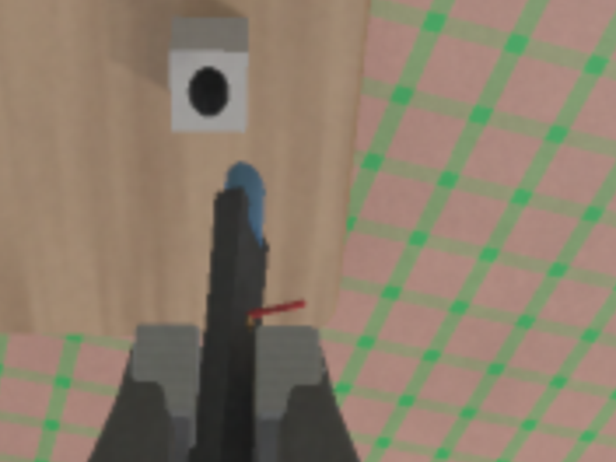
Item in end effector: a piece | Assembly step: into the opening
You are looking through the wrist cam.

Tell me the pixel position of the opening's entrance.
(208, 92)

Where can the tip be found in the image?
(245, 180)

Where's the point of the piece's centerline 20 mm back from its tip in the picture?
(236, 292)

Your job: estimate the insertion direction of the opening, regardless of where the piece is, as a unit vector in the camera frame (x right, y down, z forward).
[0.00, -0.71, 0.71]

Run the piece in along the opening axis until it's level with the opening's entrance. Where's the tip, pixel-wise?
(246, 95)

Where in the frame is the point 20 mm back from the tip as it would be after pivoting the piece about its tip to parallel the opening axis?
(245, 290)

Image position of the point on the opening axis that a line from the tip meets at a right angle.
(205, 177)

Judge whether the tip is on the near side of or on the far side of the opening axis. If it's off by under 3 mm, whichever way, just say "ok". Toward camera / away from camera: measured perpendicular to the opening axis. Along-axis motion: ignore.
ok

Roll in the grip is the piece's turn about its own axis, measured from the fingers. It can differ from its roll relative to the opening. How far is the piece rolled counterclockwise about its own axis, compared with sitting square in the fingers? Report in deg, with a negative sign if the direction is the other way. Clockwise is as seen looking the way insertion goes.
+20.3

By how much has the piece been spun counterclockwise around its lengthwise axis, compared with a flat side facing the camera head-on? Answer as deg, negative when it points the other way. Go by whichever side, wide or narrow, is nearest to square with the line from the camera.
+22.6

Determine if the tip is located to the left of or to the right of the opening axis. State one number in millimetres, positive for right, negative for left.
+5

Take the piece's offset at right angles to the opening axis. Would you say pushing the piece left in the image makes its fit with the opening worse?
No

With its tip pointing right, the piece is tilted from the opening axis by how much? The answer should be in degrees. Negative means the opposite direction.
+2.8

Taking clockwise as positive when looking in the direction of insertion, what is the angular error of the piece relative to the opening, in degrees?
-20.3°

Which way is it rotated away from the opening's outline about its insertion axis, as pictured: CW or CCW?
CCW
